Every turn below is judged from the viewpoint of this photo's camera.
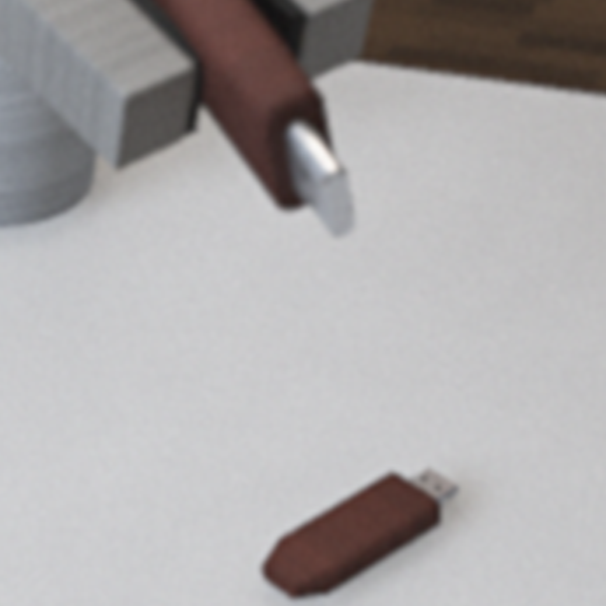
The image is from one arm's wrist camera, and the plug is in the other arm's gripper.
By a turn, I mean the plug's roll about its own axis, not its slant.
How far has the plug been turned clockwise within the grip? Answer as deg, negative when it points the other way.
-13
